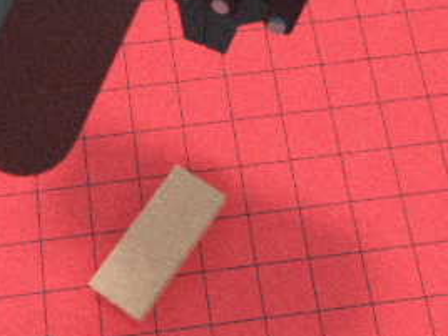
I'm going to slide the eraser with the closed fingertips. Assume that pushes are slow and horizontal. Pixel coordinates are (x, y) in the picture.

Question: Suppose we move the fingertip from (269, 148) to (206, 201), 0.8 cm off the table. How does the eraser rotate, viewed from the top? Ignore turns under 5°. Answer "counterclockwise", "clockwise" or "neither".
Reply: neither
